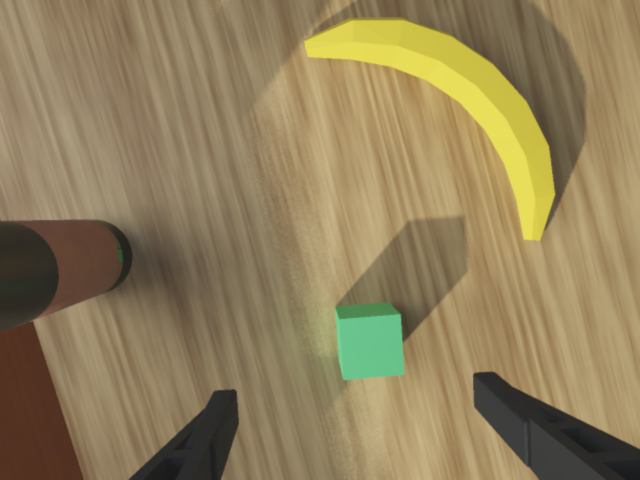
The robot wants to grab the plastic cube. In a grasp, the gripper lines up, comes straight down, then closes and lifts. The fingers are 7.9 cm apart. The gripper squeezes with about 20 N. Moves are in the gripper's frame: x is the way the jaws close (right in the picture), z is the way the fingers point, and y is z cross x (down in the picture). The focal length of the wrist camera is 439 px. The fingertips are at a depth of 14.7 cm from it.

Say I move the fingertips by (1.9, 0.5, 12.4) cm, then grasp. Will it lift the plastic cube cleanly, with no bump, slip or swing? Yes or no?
Yes

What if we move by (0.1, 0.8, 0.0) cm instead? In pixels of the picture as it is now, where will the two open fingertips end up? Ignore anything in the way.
(243, 431) and (477, 414)

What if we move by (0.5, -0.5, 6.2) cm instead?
(268, 337) and (433, 327)

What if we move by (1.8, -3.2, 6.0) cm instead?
(292, 281) and (460, 271)

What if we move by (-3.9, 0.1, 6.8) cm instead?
(178, 353) and (340, 342)

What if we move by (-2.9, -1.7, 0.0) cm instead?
(146, 362) and (384, 346)

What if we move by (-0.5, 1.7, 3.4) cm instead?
(241, 412) and (431, 398)

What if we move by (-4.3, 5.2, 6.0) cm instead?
(173, 464) and (340, 452)

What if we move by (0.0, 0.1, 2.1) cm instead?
(246, 386) and (452, 372)
